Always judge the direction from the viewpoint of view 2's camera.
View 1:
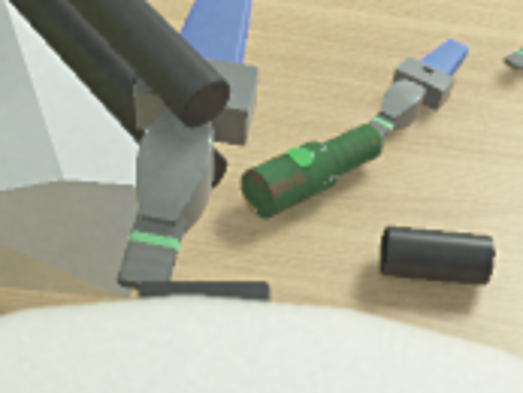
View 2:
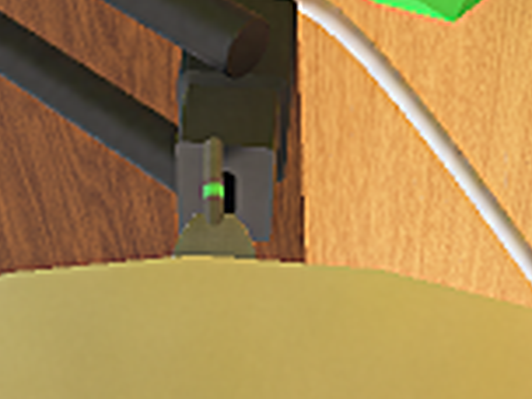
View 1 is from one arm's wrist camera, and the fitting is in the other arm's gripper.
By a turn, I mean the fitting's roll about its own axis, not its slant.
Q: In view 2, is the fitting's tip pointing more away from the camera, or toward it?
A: Away
